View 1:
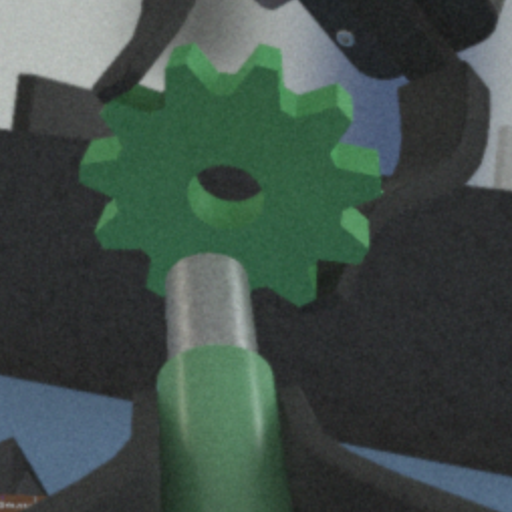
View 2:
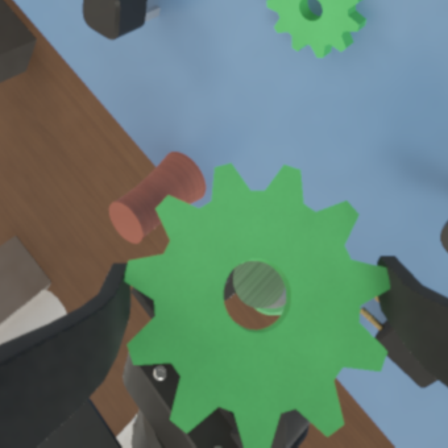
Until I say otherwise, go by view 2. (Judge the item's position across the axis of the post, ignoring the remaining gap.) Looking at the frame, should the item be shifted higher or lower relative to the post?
Higher
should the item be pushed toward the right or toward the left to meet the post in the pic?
toward the left
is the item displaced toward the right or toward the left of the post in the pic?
toward the right
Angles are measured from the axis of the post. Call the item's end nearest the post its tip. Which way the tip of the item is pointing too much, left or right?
It points too much to the left.
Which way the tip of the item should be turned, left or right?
It should be turned to the right.
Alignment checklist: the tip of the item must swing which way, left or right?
right
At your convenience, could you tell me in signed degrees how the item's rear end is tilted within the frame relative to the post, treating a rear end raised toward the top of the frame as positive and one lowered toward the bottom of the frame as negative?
-2°
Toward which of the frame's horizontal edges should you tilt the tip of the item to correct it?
Toward the bottom edge
